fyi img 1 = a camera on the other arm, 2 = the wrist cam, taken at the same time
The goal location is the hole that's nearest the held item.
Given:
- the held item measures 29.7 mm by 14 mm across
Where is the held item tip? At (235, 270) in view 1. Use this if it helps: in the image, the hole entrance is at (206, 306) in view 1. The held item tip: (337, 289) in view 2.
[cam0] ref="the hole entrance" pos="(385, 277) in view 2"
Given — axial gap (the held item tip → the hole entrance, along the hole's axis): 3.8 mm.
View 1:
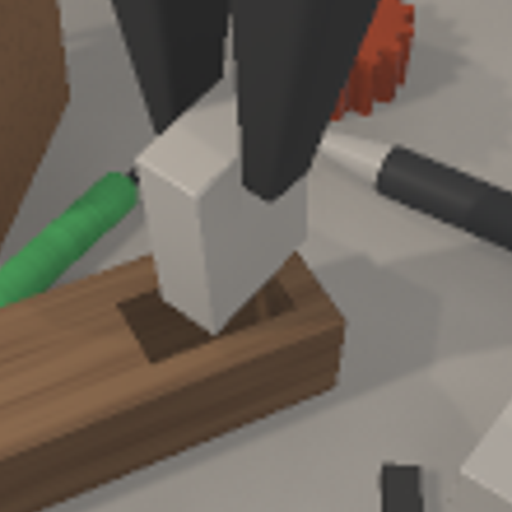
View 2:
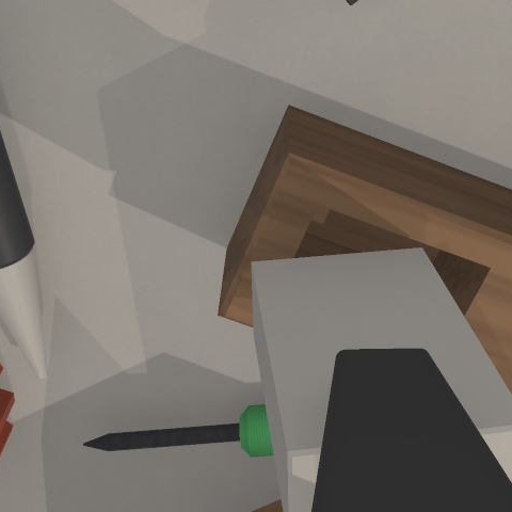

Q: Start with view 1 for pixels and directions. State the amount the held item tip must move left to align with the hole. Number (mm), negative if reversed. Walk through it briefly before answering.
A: Tip at (235, 270), hole at (206, 306)
Gap along the axis ≈ 3.8 mm
Pushed straight in, it lands at (234, 282)
Its miss has a component of 27.7 px right
Scale that way ≈ 4.79 px/mm
Offset = 27.7 / 4.79 = 5.8 mm
Answer: 5.8
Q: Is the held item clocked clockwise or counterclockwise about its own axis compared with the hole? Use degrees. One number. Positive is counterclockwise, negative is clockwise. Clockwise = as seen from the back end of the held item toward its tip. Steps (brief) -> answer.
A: Across its tip, its midline runs from (211, 254) to (259, 286)
Matched to the hole, that would run from (221, 247) to (249, 293)
So it's rolled about 23° counterclockwise
Answer: 23
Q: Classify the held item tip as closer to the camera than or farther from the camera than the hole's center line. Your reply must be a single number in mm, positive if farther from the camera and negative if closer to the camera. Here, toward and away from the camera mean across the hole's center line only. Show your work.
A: View 1: tip at (235, 270), hole at (206, 306)
View 2: tip at (337, 289), hole at (385, 277)
Let g be the gap along the axis, d the offset away from view 1's camera, and s the offset to the right in view 1
s ≈ 5.8 mm
In view 1 it looks 7.5 mm out along the axis: 0.63 g + 0.78 d - 0.01 s = 7.5
In view 2 it looks -8.5 mm across the axis (right is positive): -0.88 d - 0.47 s = -8.5
Solving: g = 3.9 mm, d = 6.6 mm
Answer: 6.6
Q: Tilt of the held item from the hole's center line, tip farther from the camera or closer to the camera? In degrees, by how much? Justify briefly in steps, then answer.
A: If it were straight, the held item would be seen about 41° from end-on
It's seen about 34° from end-on
Its back end leans 41 - 34 = 7° closer to the camera, so its tip points farther from the camera
Answer: farther, 7°
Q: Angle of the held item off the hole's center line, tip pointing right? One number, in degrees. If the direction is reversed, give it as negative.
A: 4
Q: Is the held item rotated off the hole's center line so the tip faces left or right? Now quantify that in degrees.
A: right, 4°
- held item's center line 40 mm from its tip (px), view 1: (223, 143)
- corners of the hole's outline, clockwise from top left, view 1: (115, 303), (257, 250), (297, 308), (151, 365)
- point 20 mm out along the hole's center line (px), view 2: (400, 347)
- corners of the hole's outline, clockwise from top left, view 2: (318, 204), (490, 267), (448, 346), (280, 287)
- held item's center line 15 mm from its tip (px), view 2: (355, 340)
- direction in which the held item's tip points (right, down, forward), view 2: [-0.15, -0.30, 0.94]
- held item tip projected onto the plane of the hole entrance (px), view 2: (335, 277)
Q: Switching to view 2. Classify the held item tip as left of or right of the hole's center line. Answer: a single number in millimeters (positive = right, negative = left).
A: -8.6
